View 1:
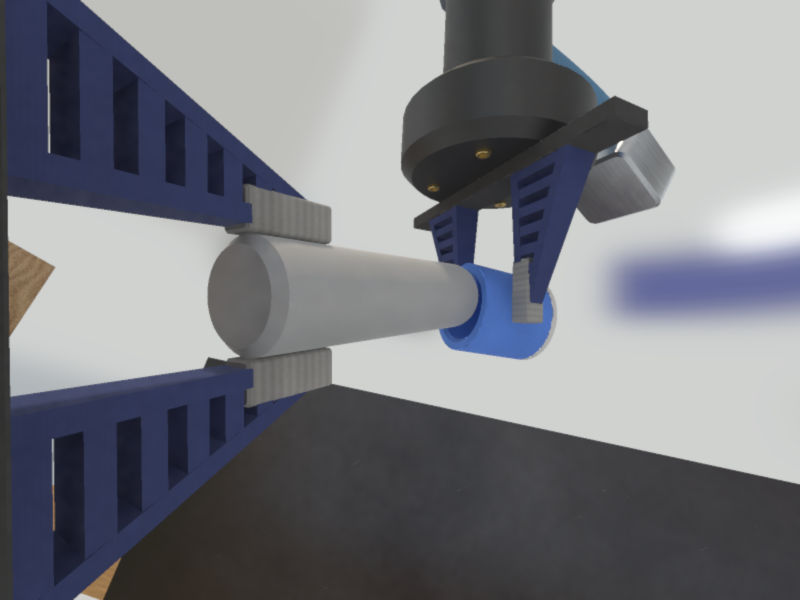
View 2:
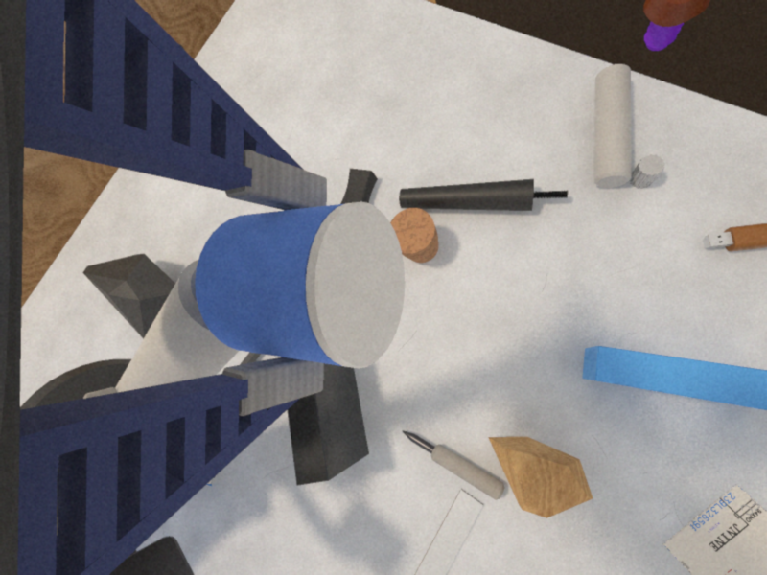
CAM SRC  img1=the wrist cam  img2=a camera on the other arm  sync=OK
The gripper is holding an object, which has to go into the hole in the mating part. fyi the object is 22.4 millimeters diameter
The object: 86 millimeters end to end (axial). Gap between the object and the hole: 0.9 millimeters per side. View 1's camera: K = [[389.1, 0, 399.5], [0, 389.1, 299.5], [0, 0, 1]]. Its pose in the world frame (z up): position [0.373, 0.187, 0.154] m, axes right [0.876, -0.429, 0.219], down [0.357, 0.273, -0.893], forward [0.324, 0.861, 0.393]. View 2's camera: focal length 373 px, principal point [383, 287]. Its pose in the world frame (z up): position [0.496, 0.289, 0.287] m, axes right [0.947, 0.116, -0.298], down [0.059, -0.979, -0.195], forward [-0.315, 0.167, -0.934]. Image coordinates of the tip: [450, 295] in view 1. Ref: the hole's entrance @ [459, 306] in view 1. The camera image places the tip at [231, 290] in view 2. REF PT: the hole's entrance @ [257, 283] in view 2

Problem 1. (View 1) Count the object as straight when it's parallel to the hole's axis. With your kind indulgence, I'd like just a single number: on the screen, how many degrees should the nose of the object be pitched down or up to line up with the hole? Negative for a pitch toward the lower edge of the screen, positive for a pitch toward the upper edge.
-6°

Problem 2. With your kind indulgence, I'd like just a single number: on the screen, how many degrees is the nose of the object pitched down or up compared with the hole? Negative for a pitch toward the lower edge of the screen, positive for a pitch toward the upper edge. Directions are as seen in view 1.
+6°

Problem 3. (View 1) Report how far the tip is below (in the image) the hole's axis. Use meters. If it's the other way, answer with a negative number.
-0.0031

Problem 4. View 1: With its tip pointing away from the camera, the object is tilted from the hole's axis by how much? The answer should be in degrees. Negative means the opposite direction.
34

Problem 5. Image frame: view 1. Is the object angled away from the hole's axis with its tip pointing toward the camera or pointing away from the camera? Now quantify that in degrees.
Away, 34°

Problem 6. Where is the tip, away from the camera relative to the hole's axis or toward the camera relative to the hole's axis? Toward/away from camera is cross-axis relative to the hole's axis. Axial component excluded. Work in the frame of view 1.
Toward
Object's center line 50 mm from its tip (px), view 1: [363, 295]
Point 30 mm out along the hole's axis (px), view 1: [384, 290]
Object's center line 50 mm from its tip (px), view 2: [170, 371]
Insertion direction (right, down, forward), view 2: [0.87, 0.02, -0.49]
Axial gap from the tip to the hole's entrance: 0.0053 m
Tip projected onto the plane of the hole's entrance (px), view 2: [247, 290]
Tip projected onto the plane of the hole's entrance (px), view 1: [463, 298]

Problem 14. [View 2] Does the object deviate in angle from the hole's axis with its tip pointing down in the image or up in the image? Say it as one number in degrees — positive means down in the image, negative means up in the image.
-32
